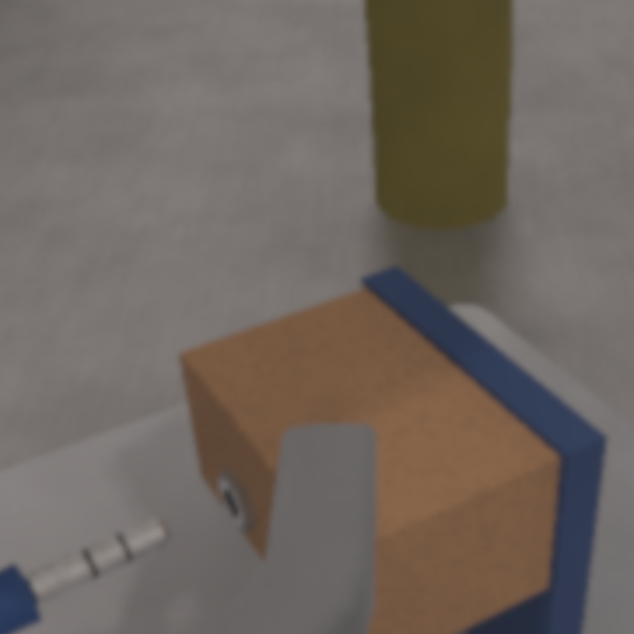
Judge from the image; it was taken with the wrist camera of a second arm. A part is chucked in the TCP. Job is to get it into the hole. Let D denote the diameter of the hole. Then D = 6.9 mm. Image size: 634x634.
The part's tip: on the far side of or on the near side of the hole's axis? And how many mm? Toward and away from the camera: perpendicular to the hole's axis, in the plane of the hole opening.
Hard to tell from this view: probably between 6.0 mm to the near side and 7.0 mm to the far side. A closer look or another angle would help.
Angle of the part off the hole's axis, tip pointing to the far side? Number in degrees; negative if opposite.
3
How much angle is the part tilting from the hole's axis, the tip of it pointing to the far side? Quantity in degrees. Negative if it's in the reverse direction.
3
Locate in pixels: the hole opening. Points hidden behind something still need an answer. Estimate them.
x=231, y=503
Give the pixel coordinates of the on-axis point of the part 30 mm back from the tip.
x=27, y=592
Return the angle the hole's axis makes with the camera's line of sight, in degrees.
76°
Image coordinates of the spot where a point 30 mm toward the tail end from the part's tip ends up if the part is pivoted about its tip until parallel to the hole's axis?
x=24, y=587
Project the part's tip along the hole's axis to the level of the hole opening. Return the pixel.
x=227, y=504
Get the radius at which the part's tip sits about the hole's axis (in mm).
3.8 mm
